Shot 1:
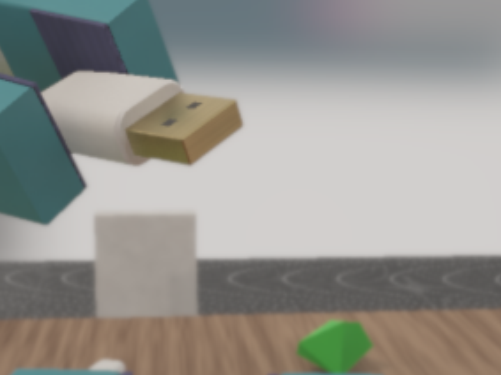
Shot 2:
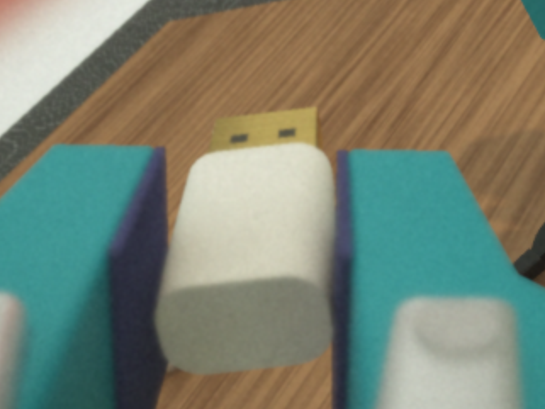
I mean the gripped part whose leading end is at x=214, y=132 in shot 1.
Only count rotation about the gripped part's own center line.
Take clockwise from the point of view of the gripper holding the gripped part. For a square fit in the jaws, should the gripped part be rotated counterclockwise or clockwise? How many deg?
9° clockwise

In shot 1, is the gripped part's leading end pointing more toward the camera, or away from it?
toward
